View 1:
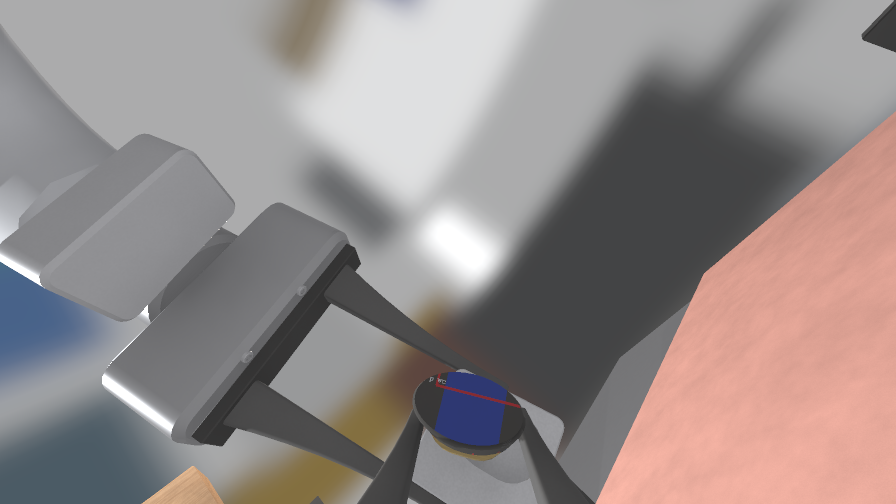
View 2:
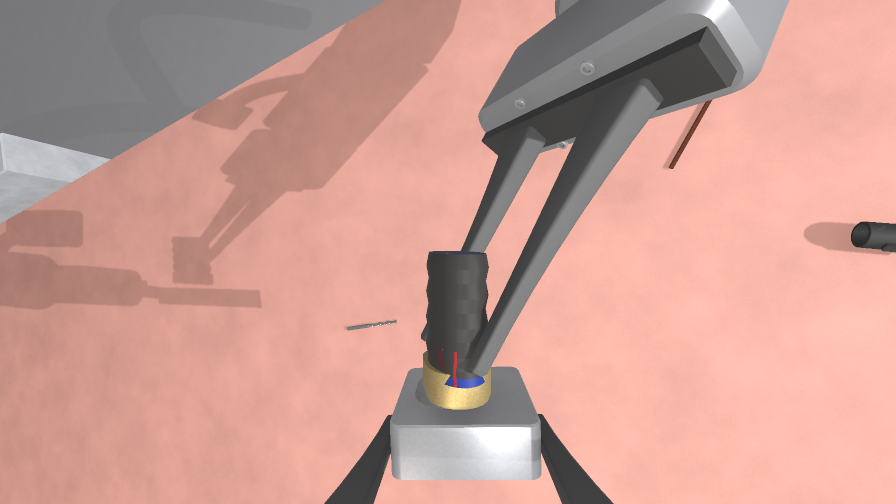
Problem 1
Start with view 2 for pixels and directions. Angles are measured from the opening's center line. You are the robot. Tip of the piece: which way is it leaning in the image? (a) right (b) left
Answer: b
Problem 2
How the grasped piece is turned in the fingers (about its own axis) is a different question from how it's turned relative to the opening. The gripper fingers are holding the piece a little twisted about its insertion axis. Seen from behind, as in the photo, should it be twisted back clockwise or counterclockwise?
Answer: Counterclockwise
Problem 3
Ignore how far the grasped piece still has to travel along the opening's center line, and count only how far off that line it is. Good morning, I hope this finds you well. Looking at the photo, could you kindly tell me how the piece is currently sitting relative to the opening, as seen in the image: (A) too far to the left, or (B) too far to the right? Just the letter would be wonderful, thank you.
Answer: B
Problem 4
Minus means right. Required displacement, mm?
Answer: 1.7 mm
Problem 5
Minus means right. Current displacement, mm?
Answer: -1.7 mm
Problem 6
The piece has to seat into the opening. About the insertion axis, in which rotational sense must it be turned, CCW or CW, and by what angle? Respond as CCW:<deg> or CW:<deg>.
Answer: CW:14
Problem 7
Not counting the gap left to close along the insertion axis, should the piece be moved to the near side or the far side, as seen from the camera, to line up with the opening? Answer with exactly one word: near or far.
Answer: far
